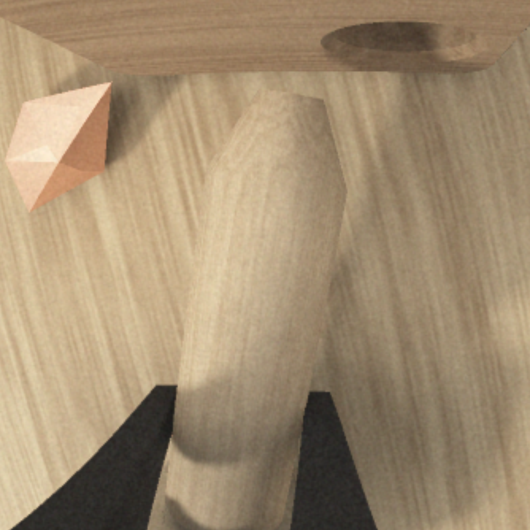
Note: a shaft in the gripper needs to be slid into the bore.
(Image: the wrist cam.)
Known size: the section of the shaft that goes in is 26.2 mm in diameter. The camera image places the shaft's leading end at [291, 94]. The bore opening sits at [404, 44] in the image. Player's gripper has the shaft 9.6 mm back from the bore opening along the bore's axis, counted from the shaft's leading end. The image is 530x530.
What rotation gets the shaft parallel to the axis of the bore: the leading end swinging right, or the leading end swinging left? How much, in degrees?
left, 9°

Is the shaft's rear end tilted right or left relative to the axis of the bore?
left

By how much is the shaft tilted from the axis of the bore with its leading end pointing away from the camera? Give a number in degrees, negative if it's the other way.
-7

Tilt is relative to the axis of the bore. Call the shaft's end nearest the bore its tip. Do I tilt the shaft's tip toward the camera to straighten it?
No.

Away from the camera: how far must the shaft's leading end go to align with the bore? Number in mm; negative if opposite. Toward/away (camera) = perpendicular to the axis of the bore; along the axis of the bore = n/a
-0.5

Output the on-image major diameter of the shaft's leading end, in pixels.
65 px

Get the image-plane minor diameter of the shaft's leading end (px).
3 px

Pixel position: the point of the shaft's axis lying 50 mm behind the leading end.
[248, 351]

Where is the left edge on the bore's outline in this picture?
[331, 43]

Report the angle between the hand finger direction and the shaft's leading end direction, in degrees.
77°

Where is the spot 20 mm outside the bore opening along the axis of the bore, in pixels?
[404, 152]

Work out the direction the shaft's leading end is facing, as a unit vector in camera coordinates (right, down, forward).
[0.16, -0.95, -0.27]

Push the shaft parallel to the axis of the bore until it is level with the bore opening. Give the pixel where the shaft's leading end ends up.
[291, 44]
